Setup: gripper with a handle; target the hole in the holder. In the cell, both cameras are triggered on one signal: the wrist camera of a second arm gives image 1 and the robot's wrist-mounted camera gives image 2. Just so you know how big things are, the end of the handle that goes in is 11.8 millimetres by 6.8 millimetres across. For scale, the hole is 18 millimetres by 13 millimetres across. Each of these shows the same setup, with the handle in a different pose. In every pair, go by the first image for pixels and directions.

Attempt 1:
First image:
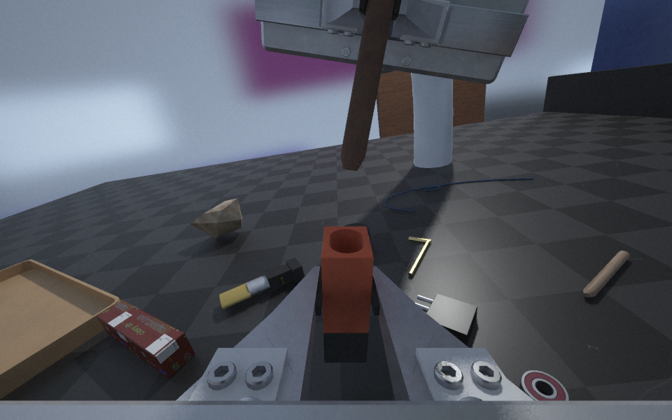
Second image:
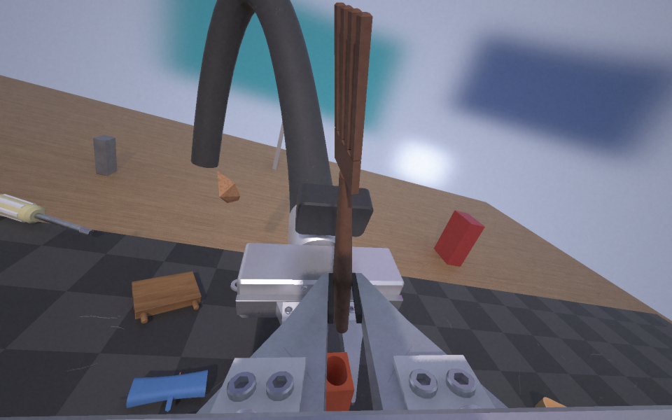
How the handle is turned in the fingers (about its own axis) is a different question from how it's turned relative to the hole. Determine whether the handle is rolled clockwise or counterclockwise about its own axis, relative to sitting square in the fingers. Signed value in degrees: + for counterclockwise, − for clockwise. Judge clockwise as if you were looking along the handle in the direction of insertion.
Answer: 13.2
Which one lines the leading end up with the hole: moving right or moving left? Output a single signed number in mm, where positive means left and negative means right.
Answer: 0.8
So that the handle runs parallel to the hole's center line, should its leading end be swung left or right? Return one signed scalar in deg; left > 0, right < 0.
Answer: -9.4
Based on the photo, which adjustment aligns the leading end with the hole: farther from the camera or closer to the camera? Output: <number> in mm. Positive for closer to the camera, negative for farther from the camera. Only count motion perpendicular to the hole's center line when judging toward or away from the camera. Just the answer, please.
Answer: -6.3
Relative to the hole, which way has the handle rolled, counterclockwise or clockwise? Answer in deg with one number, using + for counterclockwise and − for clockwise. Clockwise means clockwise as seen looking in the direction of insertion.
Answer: 6.8
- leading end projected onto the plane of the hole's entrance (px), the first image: (348, 249)
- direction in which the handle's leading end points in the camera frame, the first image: [-0.18, 0.98, 0.12]

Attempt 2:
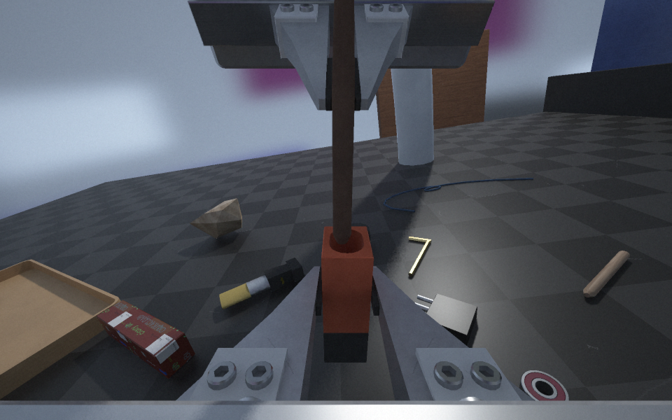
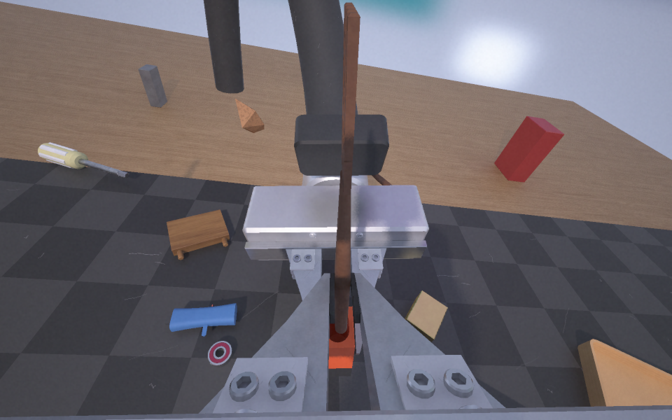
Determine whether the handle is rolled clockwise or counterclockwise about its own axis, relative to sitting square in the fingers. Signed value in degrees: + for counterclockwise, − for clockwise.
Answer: 0.0
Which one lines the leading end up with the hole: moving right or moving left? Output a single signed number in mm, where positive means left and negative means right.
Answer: -1.7
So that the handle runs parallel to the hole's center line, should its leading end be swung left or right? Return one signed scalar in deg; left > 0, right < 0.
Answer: 0.0
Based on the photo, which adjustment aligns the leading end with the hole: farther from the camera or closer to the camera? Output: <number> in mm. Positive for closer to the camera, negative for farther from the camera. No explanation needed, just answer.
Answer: 0.1
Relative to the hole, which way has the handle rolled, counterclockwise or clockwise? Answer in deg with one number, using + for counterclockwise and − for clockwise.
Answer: 0.0
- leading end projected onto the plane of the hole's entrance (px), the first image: (341, 240)
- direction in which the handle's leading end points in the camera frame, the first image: [0.00, 0.91, 0.41]

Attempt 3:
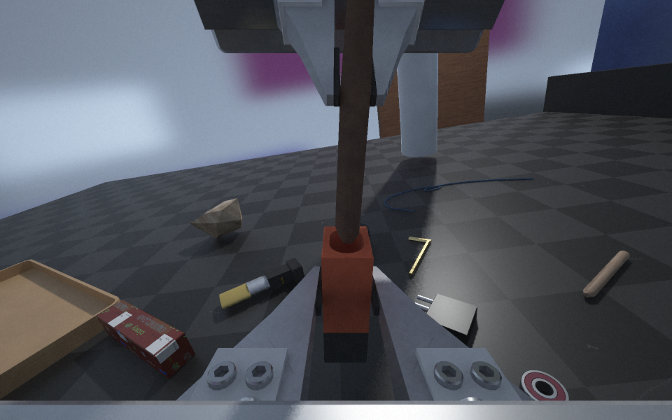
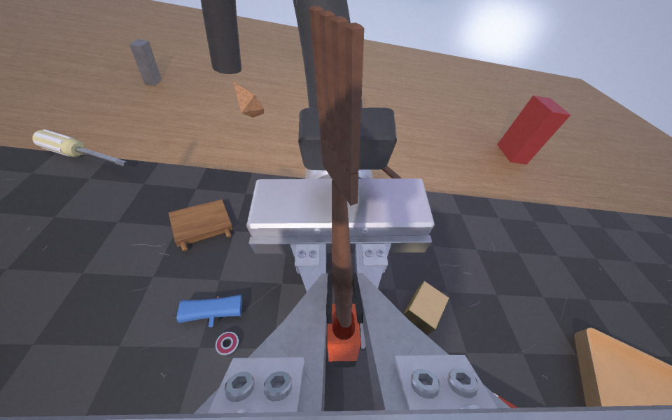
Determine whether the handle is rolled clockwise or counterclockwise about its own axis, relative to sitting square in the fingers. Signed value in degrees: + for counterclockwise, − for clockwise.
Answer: 23.6
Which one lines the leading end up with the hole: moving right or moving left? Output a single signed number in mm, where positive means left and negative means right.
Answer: 0.0
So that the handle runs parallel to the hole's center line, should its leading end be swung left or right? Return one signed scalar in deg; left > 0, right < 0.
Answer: -2.1
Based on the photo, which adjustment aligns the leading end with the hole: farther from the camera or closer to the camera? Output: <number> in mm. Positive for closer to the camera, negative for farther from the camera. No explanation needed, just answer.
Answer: -1.3
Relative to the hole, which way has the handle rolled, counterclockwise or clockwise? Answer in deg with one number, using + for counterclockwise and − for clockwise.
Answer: 23.6
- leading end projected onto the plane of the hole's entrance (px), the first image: (346, 241)
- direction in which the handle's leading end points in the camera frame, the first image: [-0.04, 0.91, 0.41]

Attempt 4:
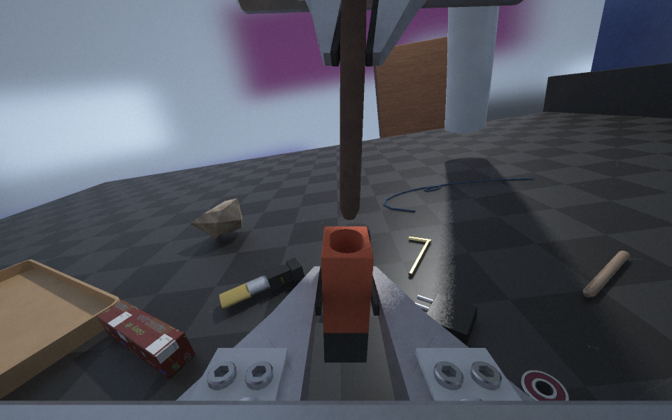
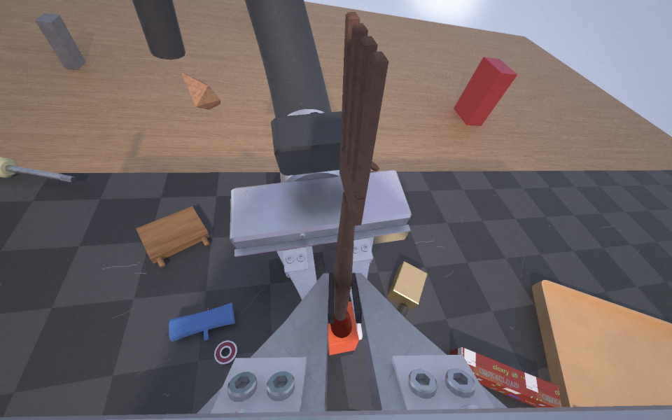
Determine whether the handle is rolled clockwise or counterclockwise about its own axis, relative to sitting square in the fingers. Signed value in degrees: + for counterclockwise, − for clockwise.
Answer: 9.4
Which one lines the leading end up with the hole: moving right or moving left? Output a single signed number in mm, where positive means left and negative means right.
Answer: 0.8
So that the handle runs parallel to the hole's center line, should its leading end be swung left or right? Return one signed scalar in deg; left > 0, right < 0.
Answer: 0.0
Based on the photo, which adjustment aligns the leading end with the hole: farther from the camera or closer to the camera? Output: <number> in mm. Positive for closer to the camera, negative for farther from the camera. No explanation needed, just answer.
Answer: -2.8
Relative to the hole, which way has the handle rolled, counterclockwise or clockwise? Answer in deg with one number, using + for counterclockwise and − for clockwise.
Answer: 0.0
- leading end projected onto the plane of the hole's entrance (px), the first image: (348, 244)
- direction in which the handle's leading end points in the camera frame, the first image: [0.00, 0.91, 0.41]

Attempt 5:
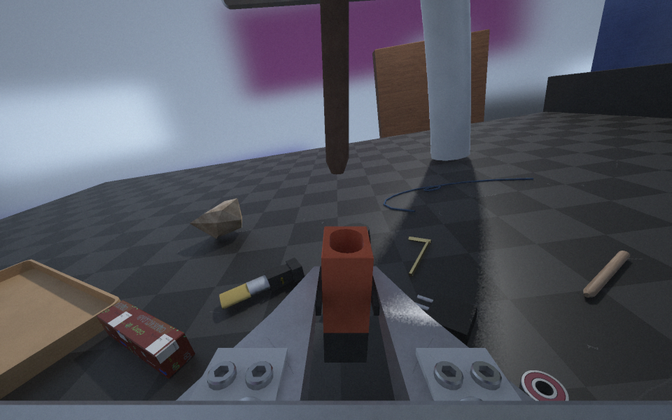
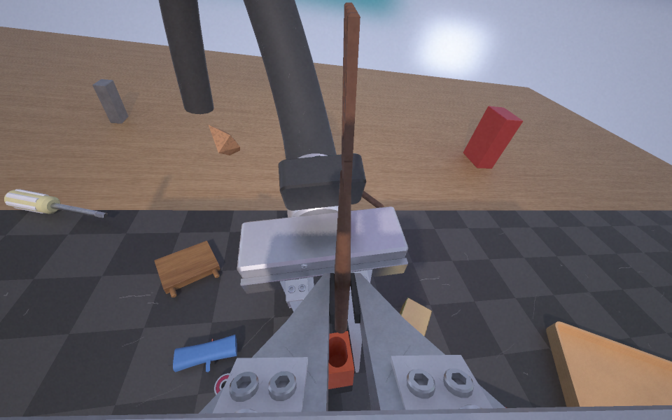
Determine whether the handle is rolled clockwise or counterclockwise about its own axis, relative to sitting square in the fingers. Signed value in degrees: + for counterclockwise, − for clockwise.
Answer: 0.0
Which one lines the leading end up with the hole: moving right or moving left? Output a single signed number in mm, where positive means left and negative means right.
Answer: -3.2
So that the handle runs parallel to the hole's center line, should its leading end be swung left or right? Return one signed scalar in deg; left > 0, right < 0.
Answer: 1.2
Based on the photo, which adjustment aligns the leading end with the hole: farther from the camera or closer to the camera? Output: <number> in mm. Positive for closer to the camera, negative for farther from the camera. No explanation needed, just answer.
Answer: -4.1
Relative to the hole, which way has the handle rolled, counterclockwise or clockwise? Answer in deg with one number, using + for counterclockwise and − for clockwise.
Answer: -7.1
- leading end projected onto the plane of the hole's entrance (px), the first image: (337, 245)
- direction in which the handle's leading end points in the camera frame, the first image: [0.02, 0.91, 0.41]
